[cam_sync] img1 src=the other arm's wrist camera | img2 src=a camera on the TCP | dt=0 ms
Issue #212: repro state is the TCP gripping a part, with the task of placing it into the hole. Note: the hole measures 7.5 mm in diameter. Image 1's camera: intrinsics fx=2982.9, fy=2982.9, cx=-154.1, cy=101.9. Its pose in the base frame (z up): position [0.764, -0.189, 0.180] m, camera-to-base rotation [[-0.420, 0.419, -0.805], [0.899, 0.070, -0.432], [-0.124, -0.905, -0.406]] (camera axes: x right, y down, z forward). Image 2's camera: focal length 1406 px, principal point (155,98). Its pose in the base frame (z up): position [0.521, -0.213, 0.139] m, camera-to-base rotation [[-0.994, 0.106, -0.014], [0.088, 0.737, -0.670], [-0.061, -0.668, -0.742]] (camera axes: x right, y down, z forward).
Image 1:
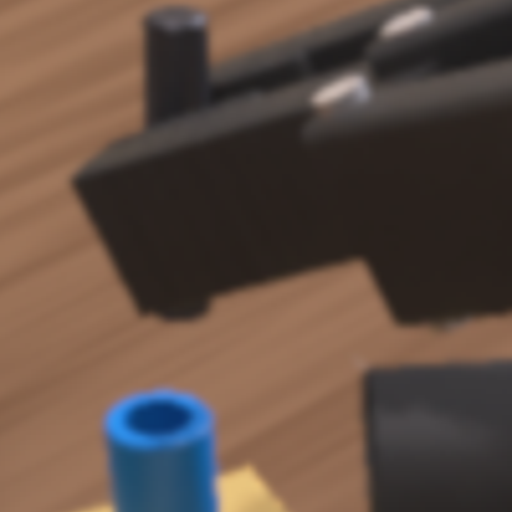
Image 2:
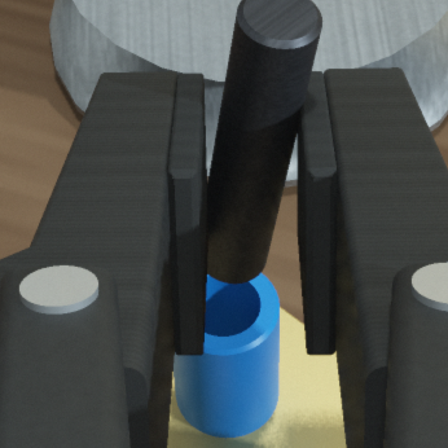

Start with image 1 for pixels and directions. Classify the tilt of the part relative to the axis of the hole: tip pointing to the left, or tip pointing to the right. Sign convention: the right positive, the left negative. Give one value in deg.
-4
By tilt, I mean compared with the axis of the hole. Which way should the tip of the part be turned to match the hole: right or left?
Right
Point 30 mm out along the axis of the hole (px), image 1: (132,158)
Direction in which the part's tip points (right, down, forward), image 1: [0.05, 0.95, 0.30]
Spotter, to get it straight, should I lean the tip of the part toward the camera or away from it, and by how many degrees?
Away from the camera, 7°
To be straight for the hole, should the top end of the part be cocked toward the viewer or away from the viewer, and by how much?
Toward the viewer, 7°
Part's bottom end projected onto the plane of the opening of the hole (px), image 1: (188,418)
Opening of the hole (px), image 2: (223,304)
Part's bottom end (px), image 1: (179,312)
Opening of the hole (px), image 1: (157,417)
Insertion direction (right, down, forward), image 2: [0.06, 0.67, 0.74]
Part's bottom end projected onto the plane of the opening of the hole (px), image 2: (233,330)
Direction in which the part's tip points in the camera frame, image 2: [-0.08, 0.66, 0.75]
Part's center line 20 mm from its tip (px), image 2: (259,115)
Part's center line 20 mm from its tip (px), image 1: (176,126)
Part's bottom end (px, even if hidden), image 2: (231,257)
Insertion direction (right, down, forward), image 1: [0.12, 0.91, 0.41]
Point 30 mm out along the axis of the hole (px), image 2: (214,105)
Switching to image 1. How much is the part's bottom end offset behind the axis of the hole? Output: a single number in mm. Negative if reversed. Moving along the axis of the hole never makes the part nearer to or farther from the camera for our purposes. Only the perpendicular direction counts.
-0.6
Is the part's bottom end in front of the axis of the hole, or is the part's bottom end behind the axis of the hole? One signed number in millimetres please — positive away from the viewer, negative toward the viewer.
-0.6
